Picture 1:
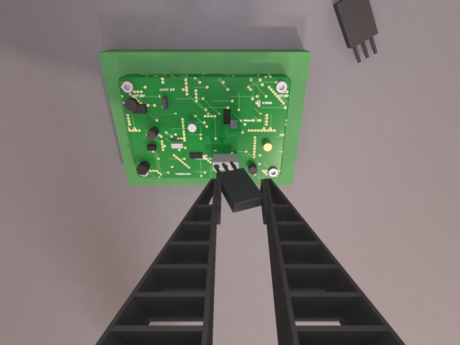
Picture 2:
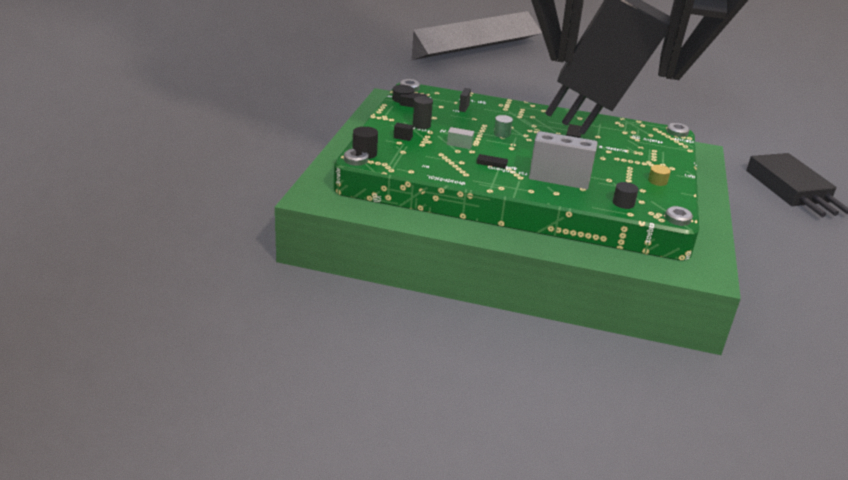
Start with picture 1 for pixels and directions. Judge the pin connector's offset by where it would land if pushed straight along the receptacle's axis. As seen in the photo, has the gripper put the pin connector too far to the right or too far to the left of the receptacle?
It has put it too far to the left.

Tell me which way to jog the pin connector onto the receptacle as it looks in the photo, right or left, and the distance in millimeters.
Right, 1.4 millimeters

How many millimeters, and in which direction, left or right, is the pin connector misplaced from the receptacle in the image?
1.4 mm, left

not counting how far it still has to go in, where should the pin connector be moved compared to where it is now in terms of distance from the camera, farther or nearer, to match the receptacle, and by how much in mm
farther, 3.3 mm

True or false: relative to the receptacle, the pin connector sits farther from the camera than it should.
False

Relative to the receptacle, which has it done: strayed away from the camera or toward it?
toward

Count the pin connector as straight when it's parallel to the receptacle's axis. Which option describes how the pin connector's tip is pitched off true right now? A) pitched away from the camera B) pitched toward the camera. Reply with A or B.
B

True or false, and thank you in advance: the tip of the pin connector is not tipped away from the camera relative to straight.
True

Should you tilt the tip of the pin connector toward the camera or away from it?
away

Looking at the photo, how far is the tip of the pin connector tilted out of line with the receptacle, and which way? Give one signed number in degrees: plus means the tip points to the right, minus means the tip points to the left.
-21.1°

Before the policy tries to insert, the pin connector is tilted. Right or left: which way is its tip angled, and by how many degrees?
Left, 21.1 degrees

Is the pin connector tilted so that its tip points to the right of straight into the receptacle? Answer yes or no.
no
